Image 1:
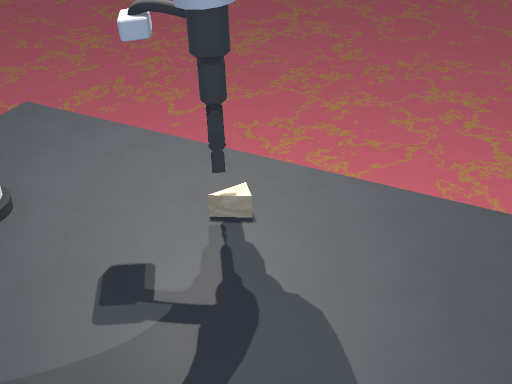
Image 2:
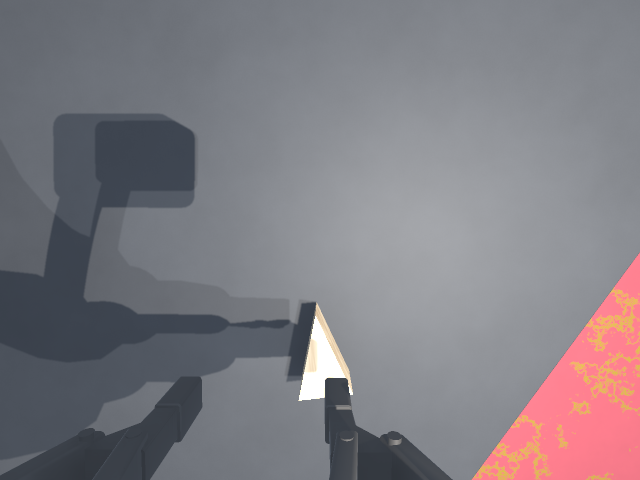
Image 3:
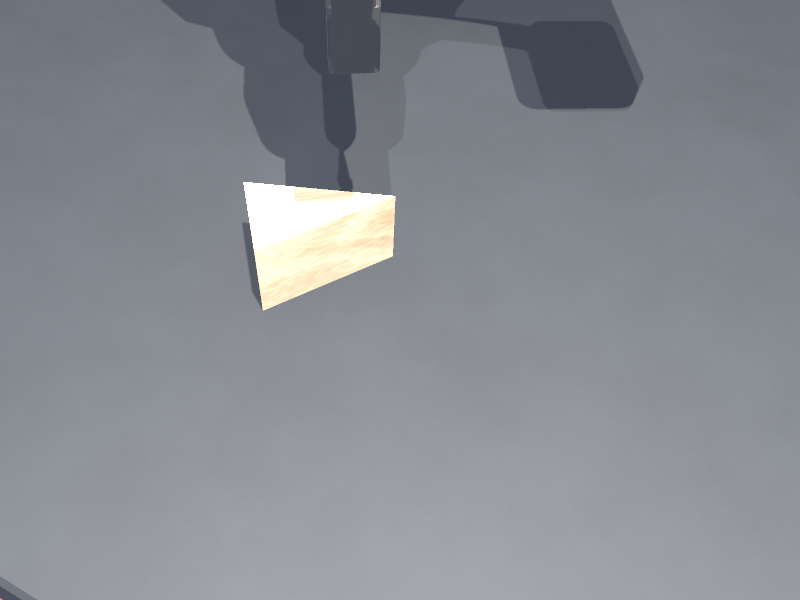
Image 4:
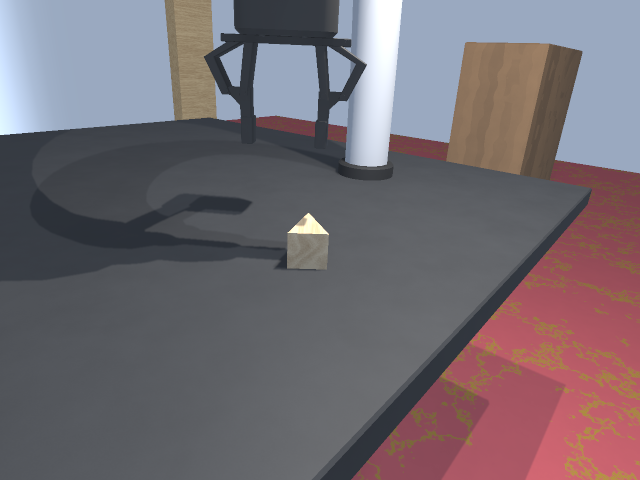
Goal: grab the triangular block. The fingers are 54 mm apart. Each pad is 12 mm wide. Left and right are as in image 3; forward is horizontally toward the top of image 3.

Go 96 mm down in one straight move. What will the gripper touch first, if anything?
The triangular block
